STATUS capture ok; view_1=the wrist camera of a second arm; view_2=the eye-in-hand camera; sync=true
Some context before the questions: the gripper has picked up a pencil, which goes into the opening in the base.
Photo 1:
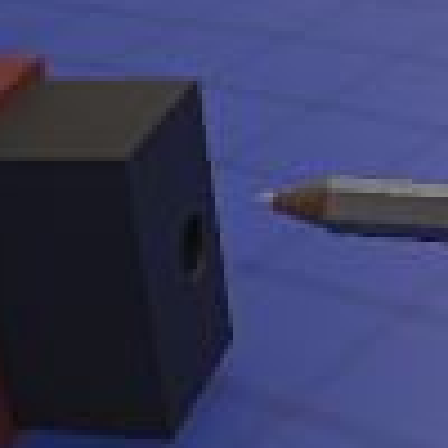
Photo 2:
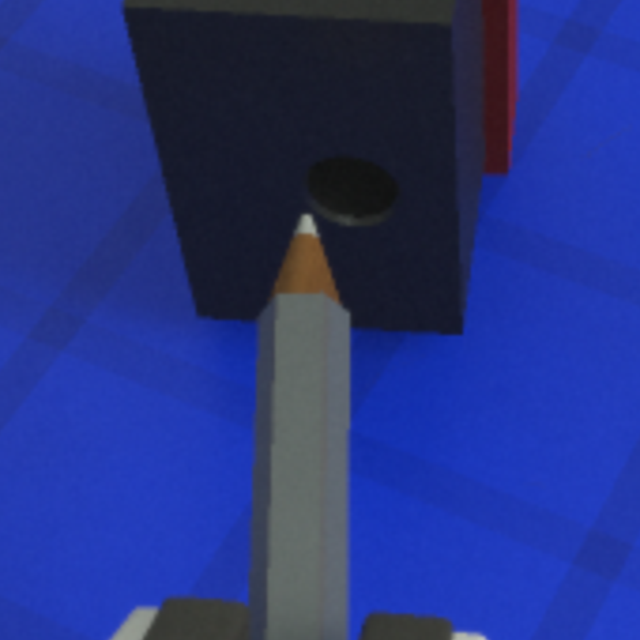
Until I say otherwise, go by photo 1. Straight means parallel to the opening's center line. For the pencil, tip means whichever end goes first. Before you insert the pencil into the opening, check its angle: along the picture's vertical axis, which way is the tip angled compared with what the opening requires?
Up
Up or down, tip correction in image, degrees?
Down 2.1°
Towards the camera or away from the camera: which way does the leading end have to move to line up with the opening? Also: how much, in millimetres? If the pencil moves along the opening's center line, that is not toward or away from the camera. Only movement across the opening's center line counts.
5.9 mm away
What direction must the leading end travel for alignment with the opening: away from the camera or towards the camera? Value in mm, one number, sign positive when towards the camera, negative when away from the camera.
-5.9
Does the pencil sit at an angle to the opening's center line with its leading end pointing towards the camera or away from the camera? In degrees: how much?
8.8° towards
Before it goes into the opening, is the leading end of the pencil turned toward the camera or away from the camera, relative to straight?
toward
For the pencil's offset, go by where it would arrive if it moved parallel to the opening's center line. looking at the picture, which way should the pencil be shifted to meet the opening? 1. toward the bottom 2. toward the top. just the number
1
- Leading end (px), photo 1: (255, 199)
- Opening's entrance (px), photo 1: (194, 246)
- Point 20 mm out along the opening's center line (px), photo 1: (323, 251)
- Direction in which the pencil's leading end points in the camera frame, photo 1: [-0.99, -0.09, 0.15]
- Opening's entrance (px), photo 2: (351, 192)
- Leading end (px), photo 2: (306, 216)
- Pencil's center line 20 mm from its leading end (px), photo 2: (302, 407)
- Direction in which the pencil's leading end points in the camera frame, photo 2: [-0.02, -0.89, 0.45]
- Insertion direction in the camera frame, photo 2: [0.10, -0.84, 0.53]
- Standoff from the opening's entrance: 11.2 mm
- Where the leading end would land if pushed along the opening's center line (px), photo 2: (323, 126)
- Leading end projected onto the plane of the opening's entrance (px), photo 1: (182, 197)
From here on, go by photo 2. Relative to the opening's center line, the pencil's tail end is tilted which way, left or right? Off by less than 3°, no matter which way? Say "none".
Right
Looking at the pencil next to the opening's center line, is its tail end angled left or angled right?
Right
